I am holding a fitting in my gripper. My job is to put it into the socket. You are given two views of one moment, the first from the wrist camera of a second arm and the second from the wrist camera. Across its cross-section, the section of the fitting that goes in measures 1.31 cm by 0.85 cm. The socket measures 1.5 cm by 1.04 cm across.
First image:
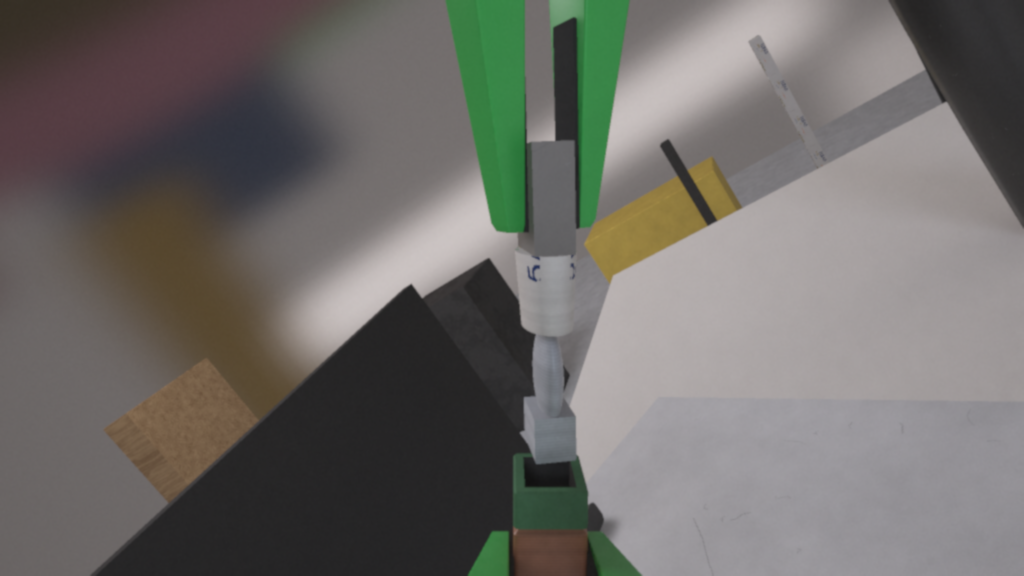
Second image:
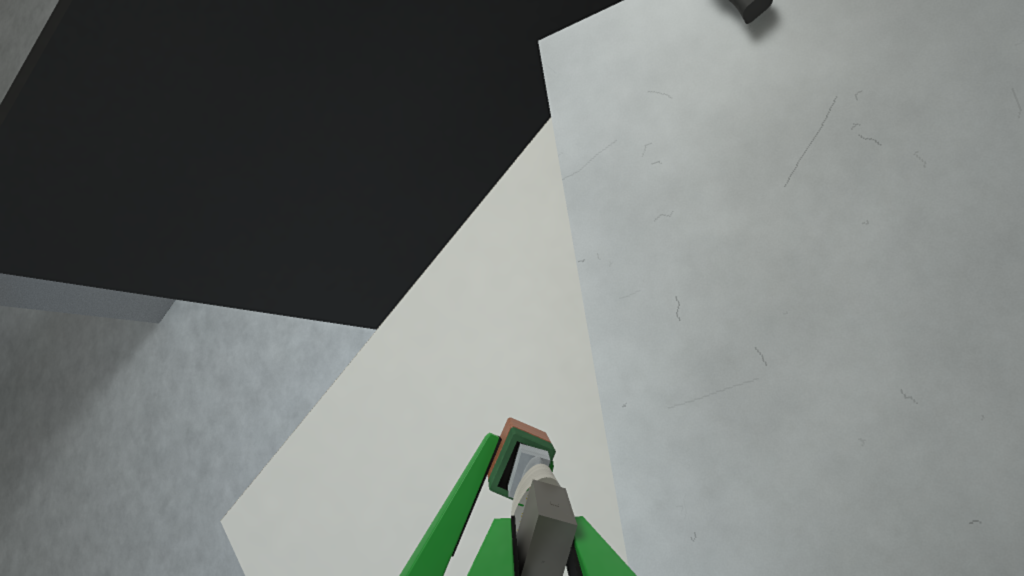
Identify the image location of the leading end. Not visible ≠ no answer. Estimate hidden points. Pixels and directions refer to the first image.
(549, 449)

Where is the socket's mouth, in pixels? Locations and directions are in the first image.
(548, 471)

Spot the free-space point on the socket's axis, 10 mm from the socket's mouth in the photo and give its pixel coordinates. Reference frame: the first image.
(548, 425)

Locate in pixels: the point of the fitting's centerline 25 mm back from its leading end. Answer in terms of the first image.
(546, 335)

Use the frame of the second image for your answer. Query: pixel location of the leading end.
(527, 467)

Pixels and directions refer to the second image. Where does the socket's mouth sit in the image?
(522, 470)

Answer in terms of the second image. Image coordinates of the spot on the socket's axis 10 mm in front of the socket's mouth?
(525, 480)

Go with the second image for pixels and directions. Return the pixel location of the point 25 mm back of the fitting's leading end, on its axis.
(532, 498)

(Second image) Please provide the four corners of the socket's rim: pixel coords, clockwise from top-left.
(517, 440), (547, 454), (528, 499), (497, 486)

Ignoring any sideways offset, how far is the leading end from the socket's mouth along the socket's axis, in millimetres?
4.0 mm

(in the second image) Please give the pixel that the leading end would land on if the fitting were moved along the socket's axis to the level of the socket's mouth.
(526, 464)

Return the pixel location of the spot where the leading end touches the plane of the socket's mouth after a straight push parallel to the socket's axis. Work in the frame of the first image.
(549, 466)

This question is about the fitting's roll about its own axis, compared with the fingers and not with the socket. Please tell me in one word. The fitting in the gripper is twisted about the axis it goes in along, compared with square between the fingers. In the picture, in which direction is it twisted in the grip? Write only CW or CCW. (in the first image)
CW

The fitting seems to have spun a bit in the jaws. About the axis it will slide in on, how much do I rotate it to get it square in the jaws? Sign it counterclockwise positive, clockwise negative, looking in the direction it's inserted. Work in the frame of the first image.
17°

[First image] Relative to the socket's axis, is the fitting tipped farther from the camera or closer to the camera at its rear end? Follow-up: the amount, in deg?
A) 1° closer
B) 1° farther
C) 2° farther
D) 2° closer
D

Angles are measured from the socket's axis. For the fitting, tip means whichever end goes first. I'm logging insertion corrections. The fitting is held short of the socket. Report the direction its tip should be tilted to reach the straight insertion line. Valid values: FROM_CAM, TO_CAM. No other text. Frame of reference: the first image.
TO_CAM

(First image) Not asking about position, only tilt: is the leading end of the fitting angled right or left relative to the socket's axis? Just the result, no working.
right

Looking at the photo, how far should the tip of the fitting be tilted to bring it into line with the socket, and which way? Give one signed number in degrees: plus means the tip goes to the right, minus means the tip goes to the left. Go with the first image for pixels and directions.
-2°

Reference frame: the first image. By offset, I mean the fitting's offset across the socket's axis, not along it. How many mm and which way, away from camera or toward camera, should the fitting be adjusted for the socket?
2.2 mm toward the camera.

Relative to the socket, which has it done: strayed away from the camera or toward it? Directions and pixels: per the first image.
away

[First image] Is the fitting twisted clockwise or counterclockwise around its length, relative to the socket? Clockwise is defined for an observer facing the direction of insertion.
counterclockwise

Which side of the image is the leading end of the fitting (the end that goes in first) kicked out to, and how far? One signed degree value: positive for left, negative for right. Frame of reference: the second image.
-3°

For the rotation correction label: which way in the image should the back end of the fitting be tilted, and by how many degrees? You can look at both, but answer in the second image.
Right, 3°

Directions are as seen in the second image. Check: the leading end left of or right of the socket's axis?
right

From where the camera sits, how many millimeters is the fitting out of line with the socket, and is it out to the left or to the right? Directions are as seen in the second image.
1.7 mm, to the right
